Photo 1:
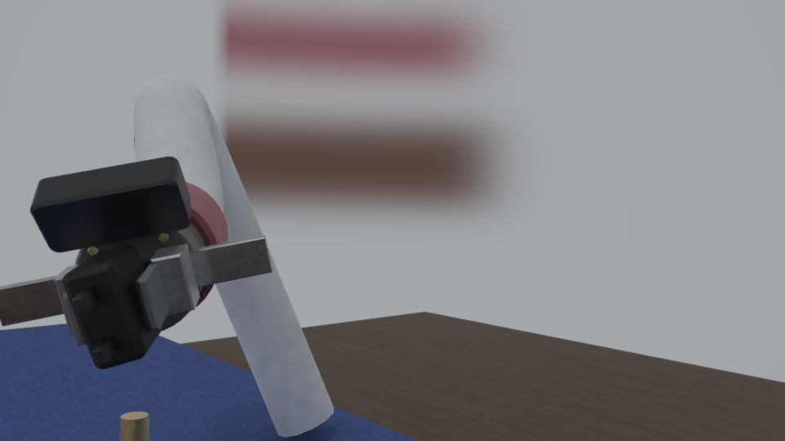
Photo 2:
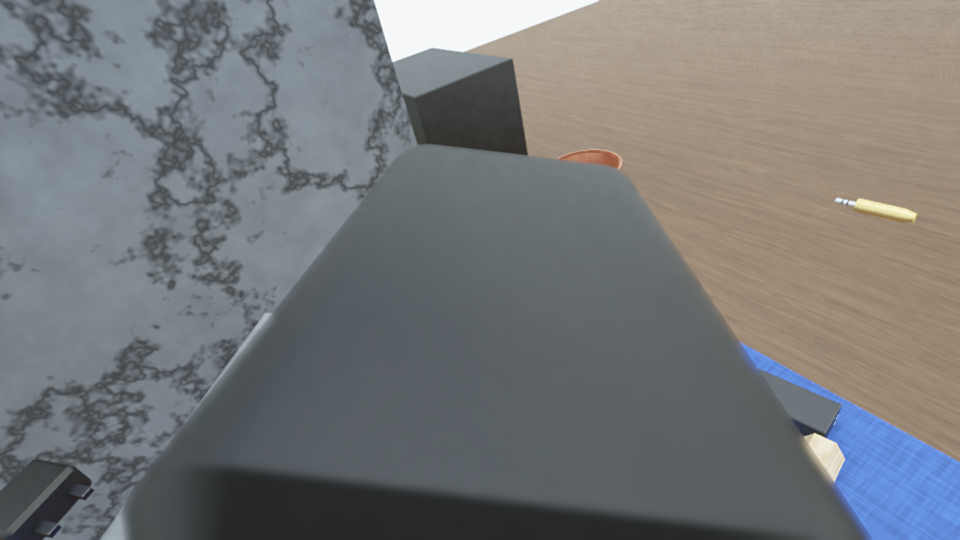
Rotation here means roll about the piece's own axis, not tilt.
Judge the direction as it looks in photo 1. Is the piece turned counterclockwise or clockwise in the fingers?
counterclockwise

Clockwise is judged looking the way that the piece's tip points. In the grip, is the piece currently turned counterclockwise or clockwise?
clockwise

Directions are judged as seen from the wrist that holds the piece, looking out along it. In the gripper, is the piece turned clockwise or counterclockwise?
clockwise

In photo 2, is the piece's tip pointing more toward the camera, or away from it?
away

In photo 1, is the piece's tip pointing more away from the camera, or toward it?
toward
